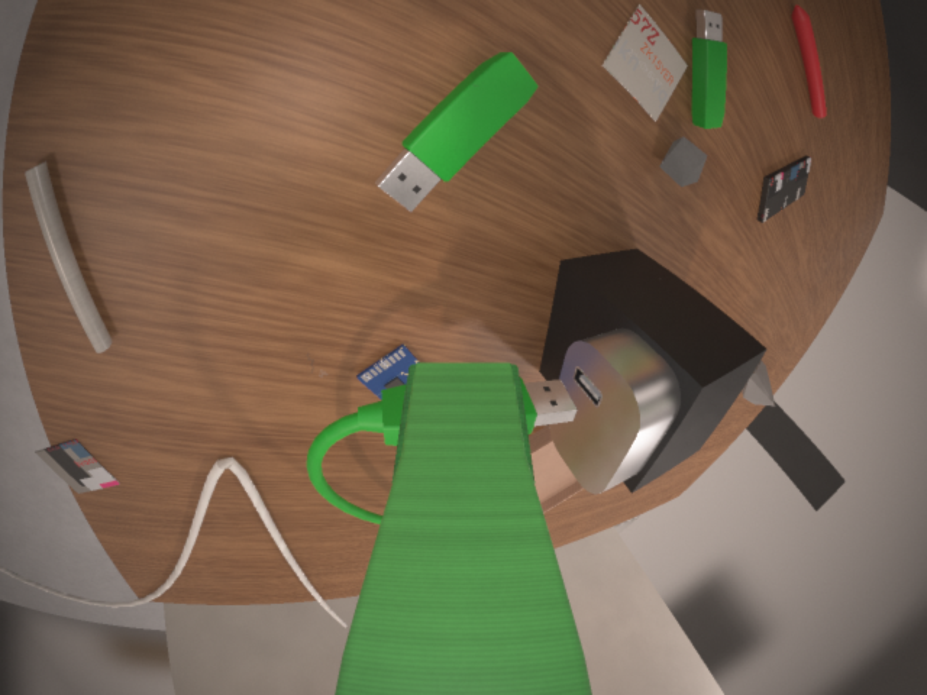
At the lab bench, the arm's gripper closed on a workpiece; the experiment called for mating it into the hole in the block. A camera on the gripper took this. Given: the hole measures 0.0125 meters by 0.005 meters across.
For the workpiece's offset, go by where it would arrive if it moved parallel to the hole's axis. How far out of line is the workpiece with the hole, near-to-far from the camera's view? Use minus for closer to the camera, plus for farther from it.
-5.6 mm
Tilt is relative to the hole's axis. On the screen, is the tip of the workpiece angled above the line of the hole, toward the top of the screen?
No
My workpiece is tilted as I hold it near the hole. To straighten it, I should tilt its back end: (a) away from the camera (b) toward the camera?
b
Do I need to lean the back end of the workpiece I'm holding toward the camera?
Yes.
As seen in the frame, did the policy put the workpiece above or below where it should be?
Below
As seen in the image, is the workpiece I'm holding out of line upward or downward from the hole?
downward
